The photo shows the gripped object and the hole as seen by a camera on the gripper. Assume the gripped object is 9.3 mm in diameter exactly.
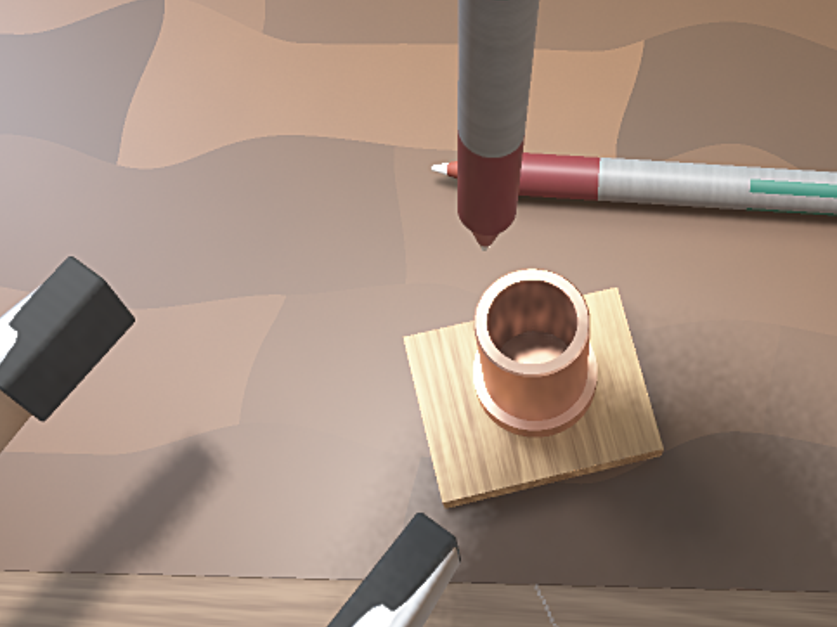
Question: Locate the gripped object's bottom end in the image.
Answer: [484, 248]

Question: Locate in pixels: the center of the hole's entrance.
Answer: [532, 321]

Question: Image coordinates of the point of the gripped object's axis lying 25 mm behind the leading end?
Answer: [488, 172]

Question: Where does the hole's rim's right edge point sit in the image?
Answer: [577, 316]

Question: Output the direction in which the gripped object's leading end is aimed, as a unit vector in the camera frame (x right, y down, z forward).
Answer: [-0.10, 0.24, 0.96]

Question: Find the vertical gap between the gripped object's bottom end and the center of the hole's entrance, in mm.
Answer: 24

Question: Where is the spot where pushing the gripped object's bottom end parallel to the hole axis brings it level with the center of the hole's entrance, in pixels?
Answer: [492, 306]

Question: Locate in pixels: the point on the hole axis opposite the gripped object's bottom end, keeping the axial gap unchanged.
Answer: [528, 264]

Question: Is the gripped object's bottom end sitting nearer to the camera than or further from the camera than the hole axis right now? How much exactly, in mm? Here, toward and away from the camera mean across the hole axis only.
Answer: 4 mm further

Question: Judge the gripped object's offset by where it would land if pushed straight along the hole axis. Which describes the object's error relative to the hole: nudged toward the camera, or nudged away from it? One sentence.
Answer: It's nudged away from the camera.

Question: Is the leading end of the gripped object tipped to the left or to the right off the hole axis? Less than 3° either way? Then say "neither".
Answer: Left

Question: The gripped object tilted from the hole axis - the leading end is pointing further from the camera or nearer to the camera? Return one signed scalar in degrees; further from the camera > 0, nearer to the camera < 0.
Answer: 1

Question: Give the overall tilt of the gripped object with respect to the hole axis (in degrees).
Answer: 5
